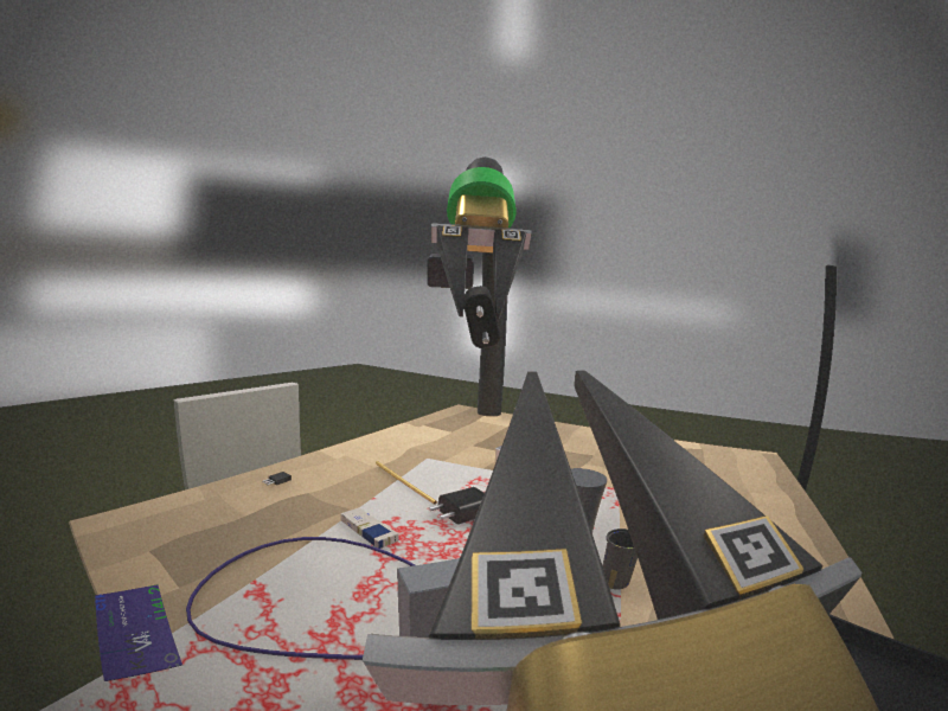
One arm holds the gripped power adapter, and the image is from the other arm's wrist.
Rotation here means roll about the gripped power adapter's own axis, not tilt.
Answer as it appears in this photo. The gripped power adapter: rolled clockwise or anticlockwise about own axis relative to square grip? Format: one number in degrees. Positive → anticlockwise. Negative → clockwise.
16
